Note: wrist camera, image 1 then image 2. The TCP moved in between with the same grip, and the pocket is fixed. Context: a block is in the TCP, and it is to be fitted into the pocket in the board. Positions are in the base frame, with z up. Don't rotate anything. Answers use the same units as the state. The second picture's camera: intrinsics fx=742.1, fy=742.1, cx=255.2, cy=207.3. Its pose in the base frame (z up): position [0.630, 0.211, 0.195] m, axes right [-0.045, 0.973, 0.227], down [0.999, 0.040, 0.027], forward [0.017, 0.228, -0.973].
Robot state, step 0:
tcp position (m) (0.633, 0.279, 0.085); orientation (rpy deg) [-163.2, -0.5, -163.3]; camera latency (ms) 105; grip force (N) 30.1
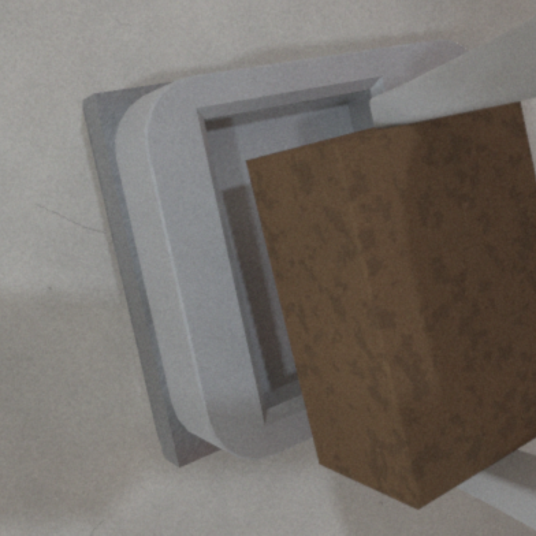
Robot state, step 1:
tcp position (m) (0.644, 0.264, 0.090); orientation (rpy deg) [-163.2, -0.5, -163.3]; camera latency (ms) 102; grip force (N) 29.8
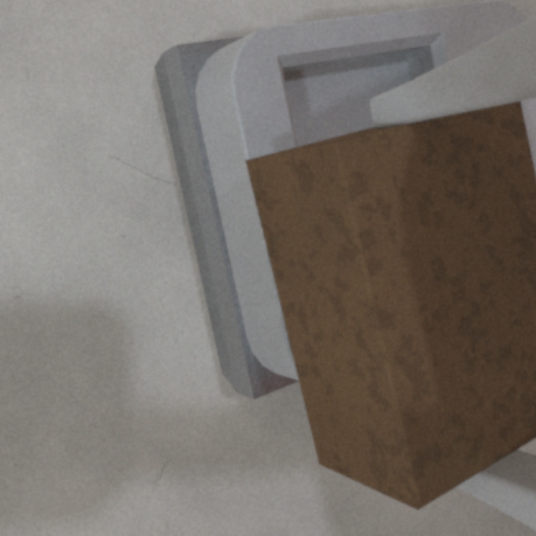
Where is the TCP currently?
(0.644, 0.264, 0.090)
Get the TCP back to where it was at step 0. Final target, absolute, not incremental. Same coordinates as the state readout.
(0.633, 0.279, 0.085)
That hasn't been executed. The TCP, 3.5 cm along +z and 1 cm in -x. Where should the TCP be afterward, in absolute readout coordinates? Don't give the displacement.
(0.634, 0.264, 0.125)
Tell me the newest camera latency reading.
102 ms
